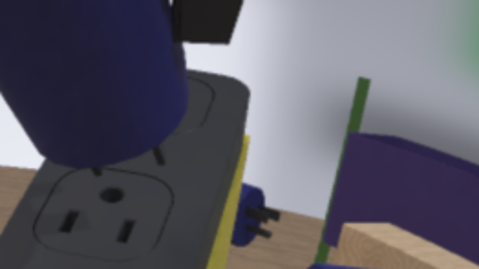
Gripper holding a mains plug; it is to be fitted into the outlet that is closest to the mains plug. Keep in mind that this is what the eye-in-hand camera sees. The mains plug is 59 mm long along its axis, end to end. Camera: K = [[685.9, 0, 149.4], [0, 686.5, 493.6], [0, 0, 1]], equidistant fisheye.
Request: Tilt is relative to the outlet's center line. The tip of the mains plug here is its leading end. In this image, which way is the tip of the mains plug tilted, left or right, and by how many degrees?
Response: Right, 15 degrees

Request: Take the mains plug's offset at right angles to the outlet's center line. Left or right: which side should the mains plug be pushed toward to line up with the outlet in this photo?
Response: left

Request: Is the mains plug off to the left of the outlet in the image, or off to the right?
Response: It's off to the right.

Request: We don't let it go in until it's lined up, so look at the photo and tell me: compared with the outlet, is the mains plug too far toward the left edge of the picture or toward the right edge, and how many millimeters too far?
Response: Toward the right edge, 5.5 mm

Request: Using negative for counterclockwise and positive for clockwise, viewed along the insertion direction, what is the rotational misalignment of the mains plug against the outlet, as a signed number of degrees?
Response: -15°

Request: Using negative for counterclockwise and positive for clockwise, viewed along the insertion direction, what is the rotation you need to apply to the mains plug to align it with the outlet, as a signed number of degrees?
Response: +15°

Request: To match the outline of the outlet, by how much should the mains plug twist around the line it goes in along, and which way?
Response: Clockwise, 15°.

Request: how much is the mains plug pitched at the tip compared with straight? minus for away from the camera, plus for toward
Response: -14°
